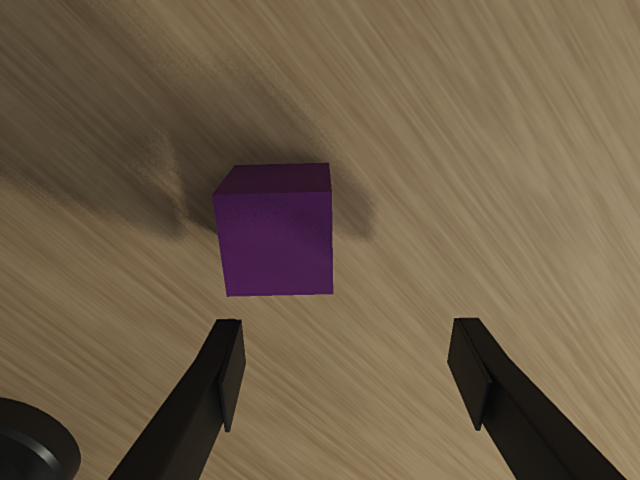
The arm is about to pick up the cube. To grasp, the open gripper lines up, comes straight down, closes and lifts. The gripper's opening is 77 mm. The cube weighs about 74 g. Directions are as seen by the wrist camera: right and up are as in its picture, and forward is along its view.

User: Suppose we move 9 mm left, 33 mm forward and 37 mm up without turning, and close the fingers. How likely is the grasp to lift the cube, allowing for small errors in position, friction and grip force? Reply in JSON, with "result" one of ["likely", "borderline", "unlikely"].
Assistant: {"result": "borderline"}

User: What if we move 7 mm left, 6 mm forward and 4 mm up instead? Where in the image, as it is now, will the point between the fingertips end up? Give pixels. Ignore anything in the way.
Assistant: (328, 328)

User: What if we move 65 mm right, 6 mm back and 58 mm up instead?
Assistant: (530, 182)

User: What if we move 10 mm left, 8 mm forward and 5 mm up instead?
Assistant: (319, 323)

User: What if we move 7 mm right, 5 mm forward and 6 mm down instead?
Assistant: (365, 353)
